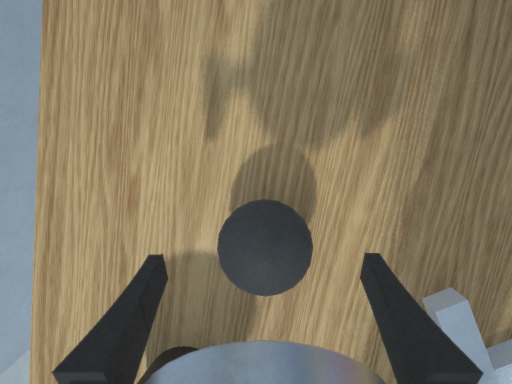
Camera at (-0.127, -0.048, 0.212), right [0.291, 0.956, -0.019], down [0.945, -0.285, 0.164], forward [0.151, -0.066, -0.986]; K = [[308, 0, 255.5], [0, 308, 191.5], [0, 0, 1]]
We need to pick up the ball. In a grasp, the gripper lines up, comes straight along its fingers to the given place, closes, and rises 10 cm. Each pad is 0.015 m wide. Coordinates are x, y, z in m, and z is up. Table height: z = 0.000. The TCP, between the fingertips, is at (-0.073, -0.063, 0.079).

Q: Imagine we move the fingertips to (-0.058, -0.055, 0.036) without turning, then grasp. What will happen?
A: It's held firmly, and lifts cleanly.

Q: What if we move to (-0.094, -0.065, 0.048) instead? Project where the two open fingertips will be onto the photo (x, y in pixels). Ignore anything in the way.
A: (167, 209) and (332, 207)

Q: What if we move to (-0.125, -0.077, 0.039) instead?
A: (133, 160) and (293, 158)

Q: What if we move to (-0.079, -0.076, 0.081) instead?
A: (133, 263) and (333, 262)

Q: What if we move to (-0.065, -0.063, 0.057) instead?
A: (182, 263) and (352, 262)
